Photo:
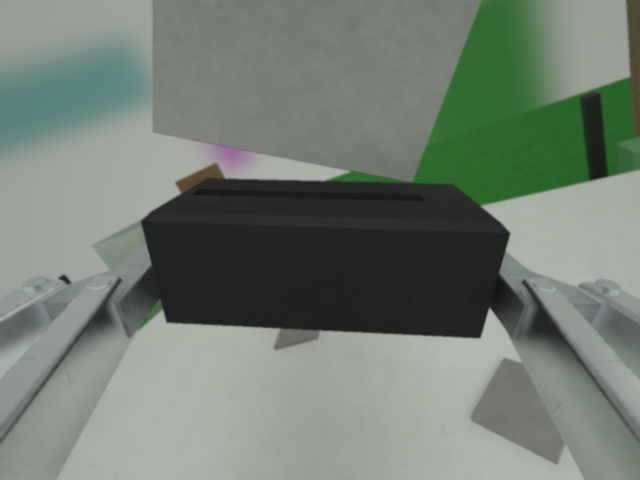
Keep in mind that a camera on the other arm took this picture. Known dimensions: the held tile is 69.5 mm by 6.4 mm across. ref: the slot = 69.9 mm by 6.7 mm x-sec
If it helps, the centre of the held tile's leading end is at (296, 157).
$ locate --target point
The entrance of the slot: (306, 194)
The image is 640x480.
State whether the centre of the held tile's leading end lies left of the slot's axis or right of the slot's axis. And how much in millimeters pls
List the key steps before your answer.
Leading end at (296, 157), slot at (306, 194)
Gap along the axis ≈ 12.0 mm
Pushed straight in, it lands at (297, 199)
Its miss has a component of 9.8 px left
Scale that way ≈ 3.36 px/mm
Offset = 9.8 / 3.36 = 2.9 mm
Final answer: Left, 2.9 mm
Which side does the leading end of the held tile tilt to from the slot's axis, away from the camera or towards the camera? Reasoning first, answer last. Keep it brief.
If it were straight, the held tile would be seen about 80° from end-on
It's seen about 77° from end-on
Its rear end leans 80 - 77 = 3° towards the camera, so its leading end points away from the camera
Final answer: Away
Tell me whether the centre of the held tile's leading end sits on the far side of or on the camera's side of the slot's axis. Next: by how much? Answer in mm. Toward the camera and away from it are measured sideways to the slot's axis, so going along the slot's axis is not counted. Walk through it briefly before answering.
Leading end at (296, 157), slot at (306, 194)
Gap along the axis ≈ 12.0 mm
Pushed straight in, it lands at (297, 199)
Its miss has a component of 5.0 px towards the camera
Scale that way ≈ 0.98 px/mm
Offset = 5.0 / 0.98 = 5.1 mm
Final answer: Camera's side, 5.1 mm
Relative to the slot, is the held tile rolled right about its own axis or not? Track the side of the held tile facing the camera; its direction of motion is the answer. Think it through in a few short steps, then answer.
Across its leading end, its midline runs from (156, 129) to (407, 179)
Matched to the slot, that would run from (170, 124) to (417, 189)
So it's rolled about 15° right
Final answer: Yes
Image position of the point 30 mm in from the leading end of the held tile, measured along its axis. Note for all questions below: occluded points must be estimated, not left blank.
(321, 30)
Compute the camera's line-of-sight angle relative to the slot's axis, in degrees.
74°
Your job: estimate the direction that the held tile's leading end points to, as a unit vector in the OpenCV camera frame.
[-0.24, 0.87, 0.44]
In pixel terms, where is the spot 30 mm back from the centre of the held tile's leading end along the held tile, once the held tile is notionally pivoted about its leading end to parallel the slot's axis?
(292, 27)
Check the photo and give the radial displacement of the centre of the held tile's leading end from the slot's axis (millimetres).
5.9 mm
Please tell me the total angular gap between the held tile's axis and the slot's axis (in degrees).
13°
